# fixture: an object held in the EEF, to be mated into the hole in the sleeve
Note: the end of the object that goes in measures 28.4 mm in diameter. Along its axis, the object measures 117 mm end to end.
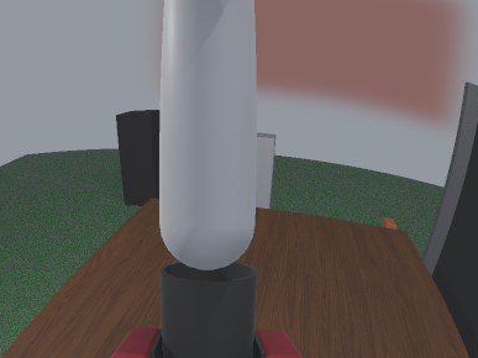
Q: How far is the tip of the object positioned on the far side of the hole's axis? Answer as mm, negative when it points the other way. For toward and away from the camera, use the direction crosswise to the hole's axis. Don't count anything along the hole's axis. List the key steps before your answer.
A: Tip at (206, 268), hole at (208, 269)
Gap along the axis ≈ 2.9 mm
Pushed straight in, it lands at (206, 277)
Its miss has a component of 8.2 px to the near side
Scale that way ≈ 0.71 px/mm
Offset = 8.2 / 0.71 = 11.5 mm
So: -11.5
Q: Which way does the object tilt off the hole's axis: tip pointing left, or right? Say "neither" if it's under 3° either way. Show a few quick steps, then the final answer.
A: Tip at (206, 268)
50 mm back along its center line: (208, 105)
If it were straight, that would be at (208, 104)
The difference has a component of 0.3 px left
At about 3.39 px/mm, that's 0.3 / 3.39 = 0.1 mm
Its back end leans asin(0.1 / 50) = 0° that way
So: neither
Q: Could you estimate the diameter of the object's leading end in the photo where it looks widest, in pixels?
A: 18 px
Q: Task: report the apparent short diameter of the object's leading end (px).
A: 4 px
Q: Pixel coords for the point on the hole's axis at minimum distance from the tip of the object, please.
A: (209, 260)
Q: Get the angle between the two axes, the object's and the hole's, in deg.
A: 0°
